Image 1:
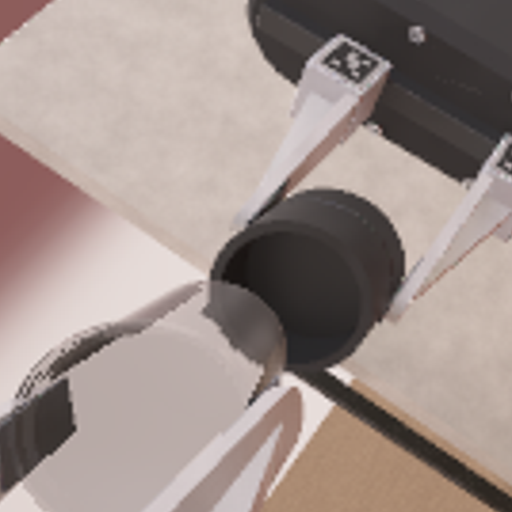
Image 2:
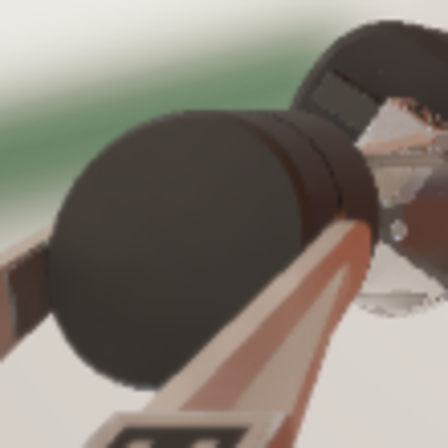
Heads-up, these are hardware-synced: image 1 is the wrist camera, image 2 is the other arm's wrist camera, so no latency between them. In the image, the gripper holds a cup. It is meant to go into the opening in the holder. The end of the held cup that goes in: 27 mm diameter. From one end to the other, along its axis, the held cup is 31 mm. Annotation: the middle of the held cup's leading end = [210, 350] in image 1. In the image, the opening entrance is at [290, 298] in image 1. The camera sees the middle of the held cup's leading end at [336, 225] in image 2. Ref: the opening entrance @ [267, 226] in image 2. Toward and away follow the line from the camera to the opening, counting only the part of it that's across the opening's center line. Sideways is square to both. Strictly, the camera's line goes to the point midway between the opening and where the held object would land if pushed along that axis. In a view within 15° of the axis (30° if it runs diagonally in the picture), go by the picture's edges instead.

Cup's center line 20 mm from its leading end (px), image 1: [165, 402]
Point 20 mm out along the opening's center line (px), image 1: [246, 342]
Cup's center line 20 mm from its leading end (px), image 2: [387, 228]
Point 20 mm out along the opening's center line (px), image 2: [324, 213]
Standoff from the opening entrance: 32 mm
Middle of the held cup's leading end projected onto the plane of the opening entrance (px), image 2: [246, 248]
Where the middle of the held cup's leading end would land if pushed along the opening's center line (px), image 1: [285, 280]

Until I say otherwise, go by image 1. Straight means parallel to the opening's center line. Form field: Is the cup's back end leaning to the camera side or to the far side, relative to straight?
The back end leans 9° to the camera side.

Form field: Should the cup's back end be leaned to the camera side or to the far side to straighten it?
The back end should be leaned 9° to the far side.

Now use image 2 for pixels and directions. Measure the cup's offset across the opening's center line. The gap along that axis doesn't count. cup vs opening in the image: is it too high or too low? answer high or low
low

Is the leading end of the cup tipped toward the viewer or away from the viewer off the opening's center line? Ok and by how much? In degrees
4 deg away

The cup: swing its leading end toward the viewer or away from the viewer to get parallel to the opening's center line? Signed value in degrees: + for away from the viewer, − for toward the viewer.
-4
